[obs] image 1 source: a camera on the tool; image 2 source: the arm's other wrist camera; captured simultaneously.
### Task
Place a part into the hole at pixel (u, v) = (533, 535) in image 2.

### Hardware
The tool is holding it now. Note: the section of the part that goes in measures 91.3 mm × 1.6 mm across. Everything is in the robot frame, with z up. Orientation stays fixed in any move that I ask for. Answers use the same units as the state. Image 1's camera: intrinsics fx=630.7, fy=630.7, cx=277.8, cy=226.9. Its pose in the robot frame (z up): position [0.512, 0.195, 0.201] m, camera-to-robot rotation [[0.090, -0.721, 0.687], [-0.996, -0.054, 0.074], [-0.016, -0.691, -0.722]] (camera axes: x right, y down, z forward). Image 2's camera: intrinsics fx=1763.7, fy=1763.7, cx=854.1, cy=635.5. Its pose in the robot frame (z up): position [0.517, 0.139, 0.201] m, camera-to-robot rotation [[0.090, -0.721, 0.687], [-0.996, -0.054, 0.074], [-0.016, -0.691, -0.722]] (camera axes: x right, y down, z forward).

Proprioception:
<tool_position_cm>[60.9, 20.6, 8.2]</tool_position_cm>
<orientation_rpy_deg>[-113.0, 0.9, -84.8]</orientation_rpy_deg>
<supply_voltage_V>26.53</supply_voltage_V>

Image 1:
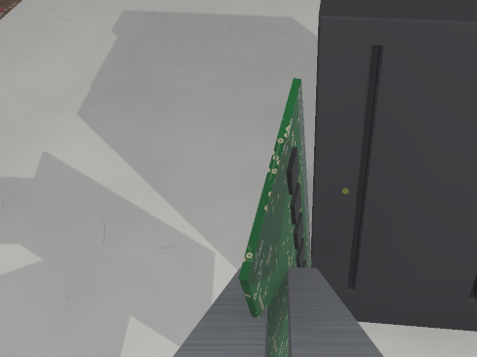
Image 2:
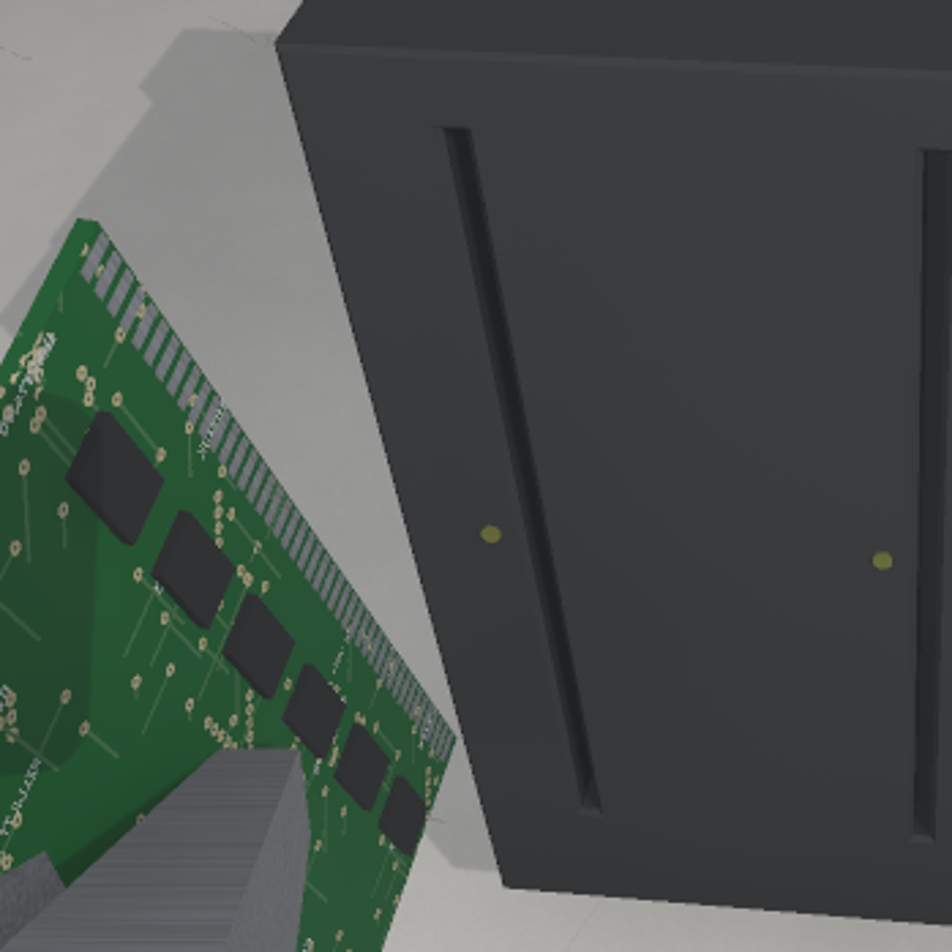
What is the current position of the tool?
[60.9, 20.6, 8.2]
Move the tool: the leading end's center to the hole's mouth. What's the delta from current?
[1.5, -1.5, -1.2]
